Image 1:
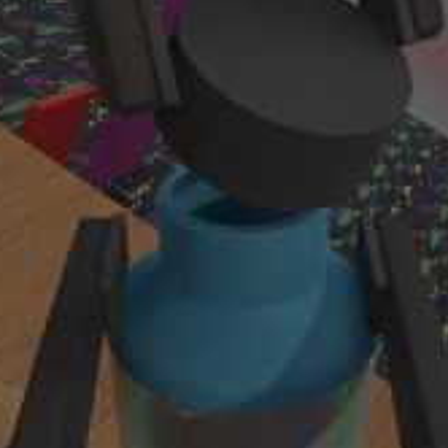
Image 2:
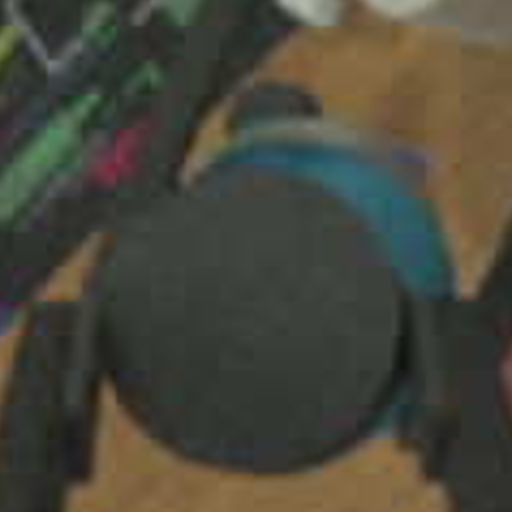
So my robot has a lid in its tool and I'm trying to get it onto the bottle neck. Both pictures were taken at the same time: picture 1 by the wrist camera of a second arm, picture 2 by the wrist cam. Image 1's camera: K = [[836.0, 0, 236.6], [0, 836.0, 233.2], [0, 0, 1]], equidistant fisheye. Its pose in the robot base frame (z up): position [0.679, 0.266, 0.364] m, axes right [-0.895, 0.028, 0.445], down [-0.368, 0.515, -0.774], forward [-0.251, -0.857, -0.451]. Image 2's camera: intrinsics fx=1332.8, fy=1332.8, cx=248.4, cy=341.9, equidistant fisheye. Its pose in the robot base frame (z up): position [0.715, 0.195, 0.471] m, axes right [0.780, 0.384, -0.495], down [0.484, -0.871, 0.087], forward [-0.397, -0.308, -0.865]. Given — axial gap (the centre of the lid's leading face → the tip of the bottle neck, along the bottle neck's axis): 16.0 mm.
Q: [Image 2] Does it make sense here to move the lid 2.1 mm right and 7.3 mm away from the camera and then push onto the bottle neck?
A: Not yet. Swing the lid's tail end 12° right and 23° away from the camera, pivoting on its leading end. Then make that move, and push it straight on.
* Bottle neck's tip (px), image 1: [243, 190]
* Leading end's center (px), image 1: [264, 122]
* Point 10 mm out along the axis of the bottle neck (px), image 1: [243, 138]
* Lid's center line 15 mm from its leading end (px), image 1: [295, 52]
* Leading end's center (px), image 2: [270, 336]
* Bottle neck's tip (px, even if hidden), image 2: [281, 354]
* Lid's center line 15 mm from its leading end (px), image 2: [247, 318]
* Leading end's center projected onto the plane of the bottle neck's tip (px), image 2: [279, 303]
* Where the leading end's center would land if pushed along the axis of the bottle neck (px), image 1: [263, 209]
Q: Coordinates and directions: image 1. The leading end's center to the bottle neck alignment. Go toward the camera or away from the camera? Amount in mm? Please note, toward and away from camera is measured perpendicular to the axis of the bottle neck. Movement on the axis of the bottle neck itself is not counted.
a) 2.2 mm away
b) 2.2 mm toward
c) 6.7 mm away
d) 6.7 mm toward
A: c
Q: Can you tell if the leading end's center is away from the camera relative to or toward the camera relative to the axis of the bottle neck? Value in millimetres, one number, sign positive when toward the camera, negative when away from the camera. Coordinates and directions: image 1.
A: 6.7
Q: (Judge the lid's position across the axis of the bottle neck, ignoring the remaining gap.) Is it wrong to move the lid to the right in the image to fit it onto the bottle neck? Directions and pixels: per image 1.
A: Yes
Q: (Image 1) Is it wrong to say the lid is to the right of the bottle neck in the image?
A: No
